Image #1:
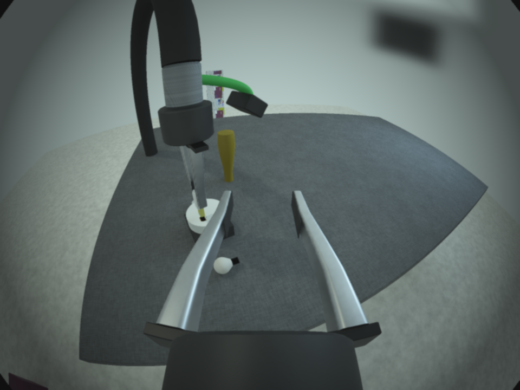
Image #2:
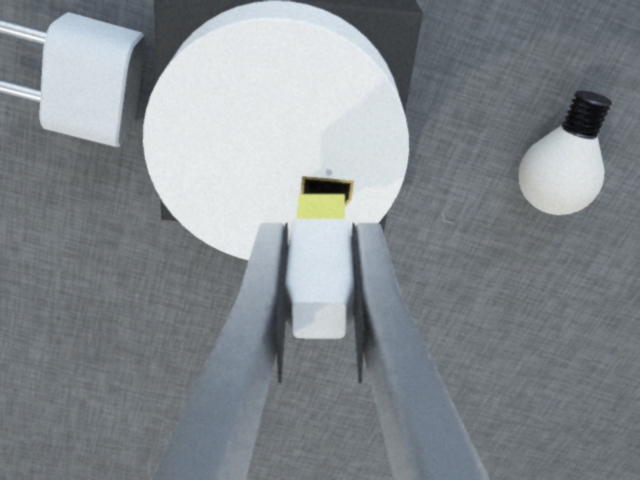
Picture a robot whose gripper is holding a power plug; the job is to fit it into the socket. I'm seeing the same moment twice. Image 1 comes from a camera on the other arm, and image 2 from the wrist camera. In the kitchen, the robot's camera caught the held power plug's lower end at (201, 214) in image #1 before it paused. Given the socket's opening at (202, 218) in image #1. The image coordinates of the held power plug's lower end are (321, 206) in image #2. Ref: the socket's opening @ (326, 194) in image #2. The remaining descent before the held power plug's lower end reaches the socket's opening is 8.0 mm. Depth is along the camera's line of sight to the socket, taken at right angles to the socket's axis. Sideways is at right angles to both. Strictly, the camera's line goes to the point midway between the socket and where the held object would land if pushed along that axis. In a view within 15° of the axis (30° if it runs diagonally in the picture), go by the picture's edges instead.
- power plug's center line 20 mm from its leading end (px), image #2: (320, 245)
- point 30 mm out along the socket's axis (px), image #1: (199, 205)
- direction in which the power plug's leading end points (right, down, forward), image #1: [-0.03, 0.80, 0.60]
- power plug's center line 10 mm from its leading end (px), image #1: (200, 210)

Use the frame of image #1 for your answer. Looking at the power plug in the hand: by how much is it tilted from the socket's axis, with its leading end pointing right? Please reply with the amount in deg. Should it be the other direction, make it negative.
0
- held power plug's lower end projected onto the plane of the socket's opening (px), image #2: (321, 192)

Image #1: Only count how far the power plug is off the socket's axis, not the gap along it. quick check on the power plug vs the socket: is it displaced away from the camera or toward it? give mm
away from the camera, 1 mm
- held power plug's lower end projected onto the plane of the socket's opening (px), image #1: (202, 218)

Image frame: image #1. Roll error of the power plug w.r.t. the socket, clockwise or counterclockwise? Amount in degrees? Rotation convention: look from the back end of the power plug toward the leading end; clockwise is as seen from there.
6 degrees counterclockwise

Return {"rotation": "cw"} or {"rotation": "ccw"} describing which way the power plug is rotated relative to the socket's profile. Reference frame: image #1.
{"rotation": "ccw"}
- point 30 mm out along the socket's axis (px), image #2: (327, 251)

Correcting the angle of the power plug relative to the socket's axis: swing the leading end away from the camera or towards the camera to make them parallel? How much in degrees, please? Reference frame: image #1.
1 degree away

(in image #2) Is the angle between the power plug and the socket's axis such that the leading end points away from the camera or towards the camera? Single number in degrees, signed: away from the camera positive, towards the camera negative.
1
